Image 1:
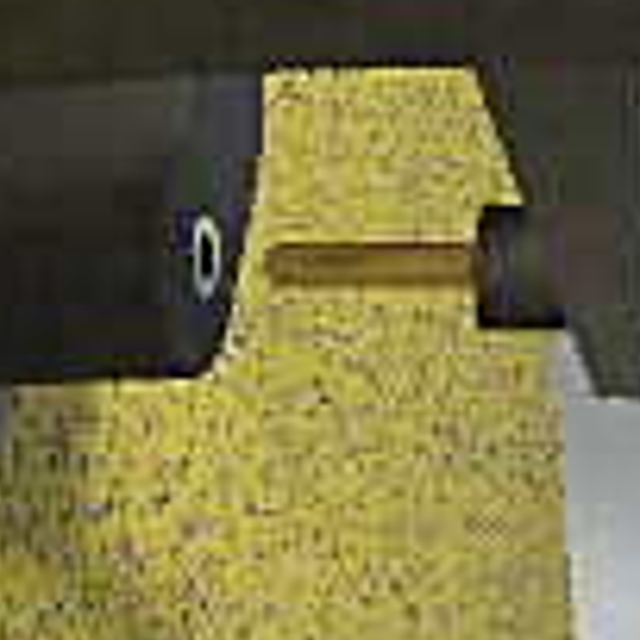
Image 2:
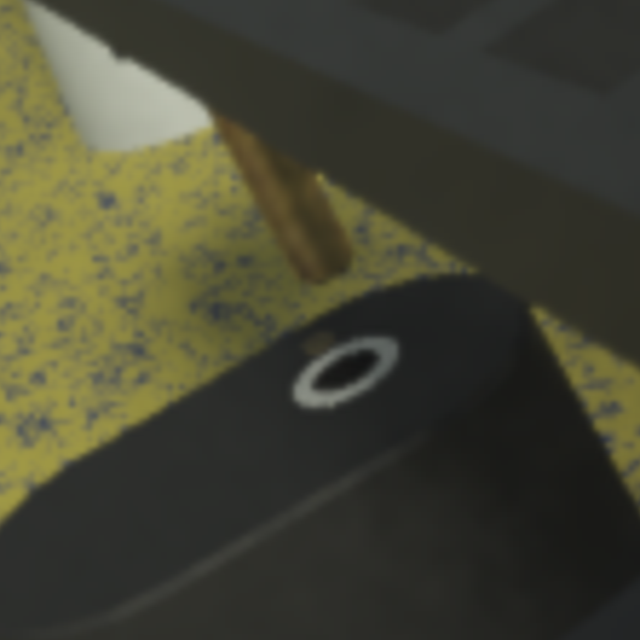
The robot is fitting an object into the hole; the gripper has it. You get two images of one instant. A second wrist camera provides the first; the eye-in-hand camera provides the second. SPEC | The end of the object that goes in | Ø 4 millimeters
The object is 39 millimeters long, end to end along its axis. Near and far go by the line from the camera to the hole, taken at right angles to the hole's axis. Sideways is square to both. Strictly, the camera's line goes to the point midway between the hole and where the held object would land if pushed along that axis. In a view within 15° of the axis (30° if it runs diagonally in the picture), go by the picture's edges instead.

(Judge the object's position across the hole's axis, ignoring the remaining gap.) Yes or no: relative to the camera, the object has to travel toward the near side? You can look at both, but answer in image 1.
No

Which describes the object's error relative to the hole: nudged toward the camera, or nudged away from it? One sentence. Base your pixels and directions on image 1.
It's nudged toward the camera.

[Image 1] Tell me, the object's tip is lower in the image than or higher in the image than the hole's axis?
lower
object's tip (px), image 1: (270, 266)
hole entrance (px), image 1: (205, 256)
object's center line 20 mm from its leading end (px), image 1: (507, 267)
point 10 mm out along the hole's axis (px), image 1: (318, 251)
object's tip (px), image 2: (329, 272)
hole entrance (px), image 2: (346, 371)
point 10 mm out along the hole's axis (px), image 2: (269, 232)
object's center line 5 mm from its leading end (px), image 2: (291, 201)
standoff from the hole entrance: 6.3 mm
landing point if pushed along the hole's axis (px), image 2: (376, 359)
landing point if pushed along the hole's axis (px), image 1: (199, 269)

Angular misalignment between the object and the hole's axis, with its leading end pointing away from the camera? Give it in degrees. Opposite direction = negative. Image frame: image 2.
-1
